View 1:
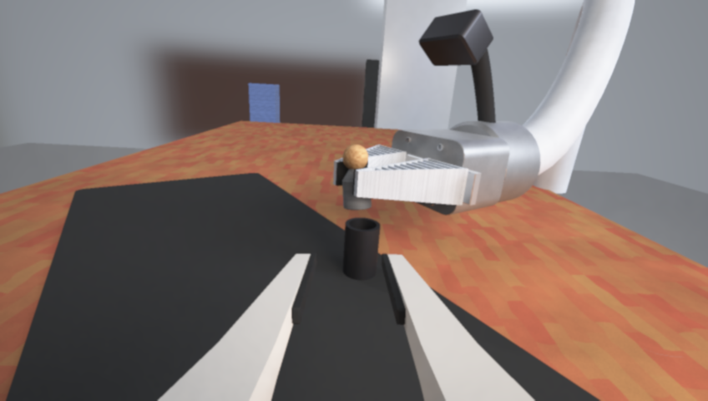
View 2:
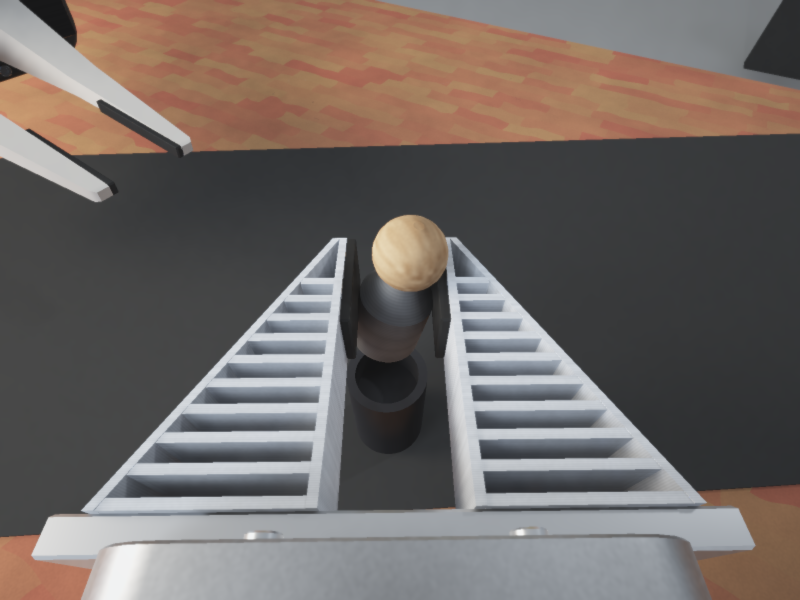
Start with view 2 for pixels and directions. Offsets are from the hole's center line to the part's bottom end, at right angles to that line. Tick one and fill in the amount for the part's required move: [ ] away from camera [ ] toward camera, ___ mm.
Toward camera, 5.8 mm
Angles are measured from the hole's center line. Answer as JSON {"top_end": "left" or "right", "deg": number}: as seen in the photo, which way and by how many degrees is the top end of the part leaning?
{"top_end": "right", "deg": 11.0}
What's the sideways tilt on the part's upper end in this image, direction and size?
Right, 11.0°
